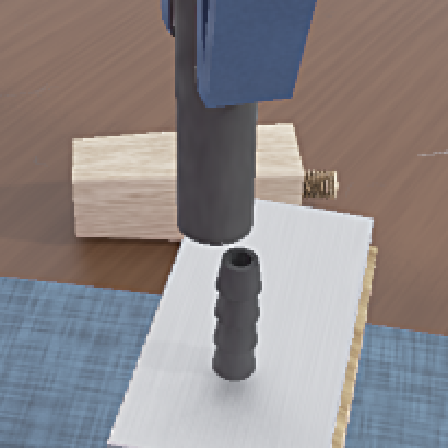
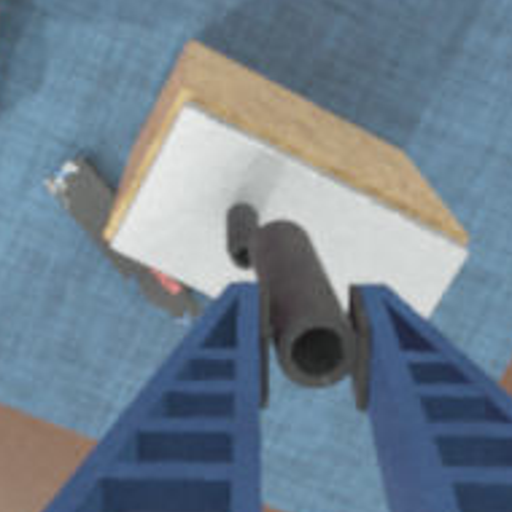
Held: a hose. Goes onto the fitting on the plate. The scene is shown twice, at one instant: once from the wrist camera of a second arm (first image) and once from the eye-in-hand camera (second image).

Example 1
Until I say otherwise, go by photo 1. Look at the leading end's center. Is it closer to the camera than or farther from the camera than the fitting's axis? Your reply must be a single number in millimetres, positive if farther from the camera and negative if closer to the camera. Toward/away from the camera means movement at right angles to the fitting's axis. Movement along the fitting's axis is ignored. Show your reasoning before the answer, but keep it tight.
Photo 1: leading end at [214, 224], fitting at [240, 258]
Photo 2: leading end at [280, 248], fitting at [245, 256]
Let g be the gap along the axis, d the offset away from photo 1's camera, and s the offset to the right in photo 1
s ≈ -3.6 mm
In photo 1 it looks 4.4 mm out along the axis: 0.77 g + 0.63 d + 0.01 s = 4.4
In photo 2 it looks 5.7 mm across the axis (right is positive): 0.91 d - 0.4 s = 5.7
Solving: g = 1.9 mm, d = 4.7 mm
Final answer: 4.7
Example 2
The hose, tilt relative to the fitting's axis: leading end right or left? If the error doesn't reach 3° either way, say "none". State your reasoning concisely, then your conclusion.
Leading end at [214, 224]
10 mm back along its center line: [215, 161]
If it were straight, that would be at [216, 164]
The difference has a component of 1.1 px left
At about 7.71 px/mm, that's 1.1 / 7.71 = 0.1 mm
Its tail end leans asin(0.1 / 10) = 1° that way, so its leading end points right
Final answer: none
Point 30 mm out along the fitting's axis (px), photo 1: [250, 63]
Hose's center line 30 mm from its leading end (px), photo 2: [308, 325]
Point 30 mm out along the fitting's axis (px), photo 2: [253, 332]
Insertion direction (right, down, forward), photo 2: [-0.04, -0.29, 0.96]
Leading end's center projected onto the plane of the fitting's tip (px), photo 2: [279, 244]
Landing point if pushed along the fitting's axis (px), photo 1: [214, 235]
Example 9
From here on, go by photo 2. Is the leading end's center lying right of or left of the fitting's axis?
Right
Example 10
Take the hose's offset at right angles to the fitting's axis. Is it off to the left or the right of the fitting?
right
